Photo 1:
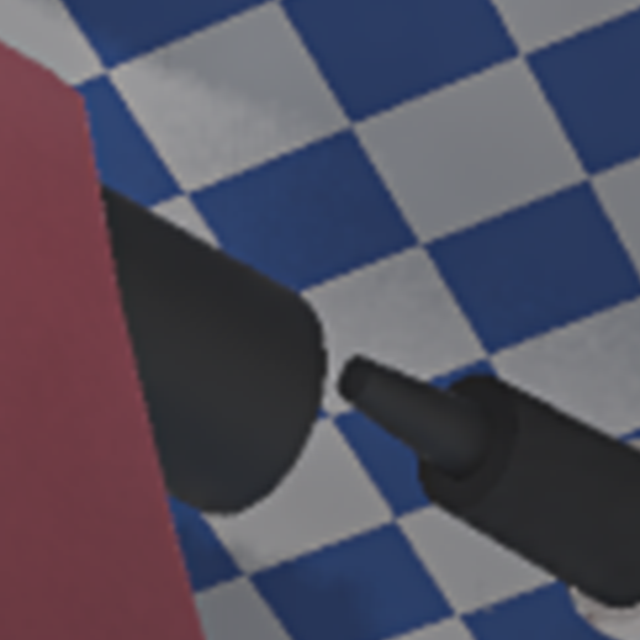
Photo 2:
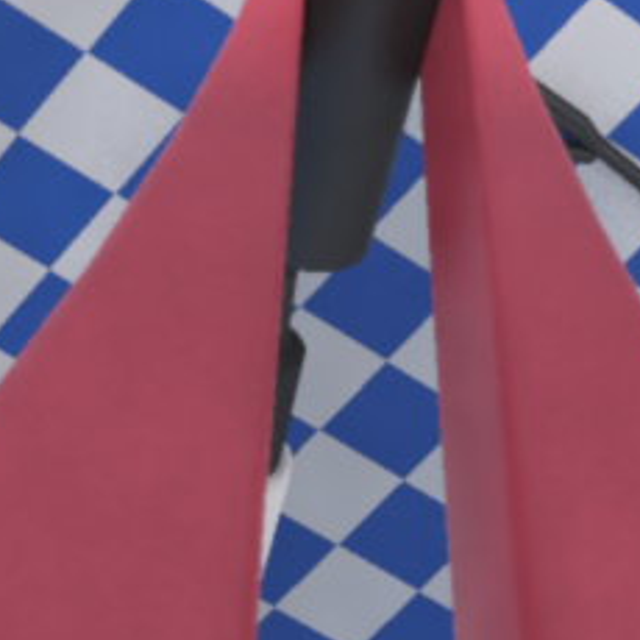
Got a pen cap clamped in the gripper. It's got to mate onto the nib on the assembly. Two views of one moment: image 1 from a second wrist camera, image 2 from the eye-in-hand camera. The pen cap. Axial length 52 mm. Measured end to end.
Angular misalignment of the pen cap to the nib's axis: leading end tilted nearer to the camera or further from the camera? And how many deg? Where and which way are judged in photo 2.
0°

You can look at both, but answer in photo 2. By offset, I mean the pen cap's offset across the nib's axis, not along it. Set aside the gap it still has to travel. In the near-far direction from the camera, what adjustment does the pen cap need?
Move it farther from the camera.
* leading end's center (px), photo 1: (251, 401)
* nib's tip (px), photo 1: (353, 378)
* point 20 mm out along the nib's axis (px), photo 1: (117, 247)
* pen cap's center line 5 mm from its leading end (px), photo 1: (190, 368)
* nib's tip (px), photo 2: (283, 268)
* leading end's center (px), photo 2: (301, 230)
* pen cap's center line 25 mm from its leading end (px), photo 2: (358, 18)
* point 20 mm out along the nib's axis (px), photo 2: (325, 111)
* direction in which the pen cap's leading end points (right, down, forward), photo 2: [-0.23, 0.89, 0.40]
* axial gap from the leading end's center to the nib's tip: 10.0 mm
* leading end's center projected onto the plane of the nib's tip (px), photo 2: (280, 308)
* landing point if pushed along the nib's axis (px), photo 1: (371, 466)

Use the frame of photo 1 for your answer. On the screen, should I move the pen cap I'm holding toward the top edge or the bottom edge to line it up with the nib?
top

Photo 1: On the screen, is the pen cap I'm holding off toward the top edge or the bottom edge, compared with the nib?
bottom
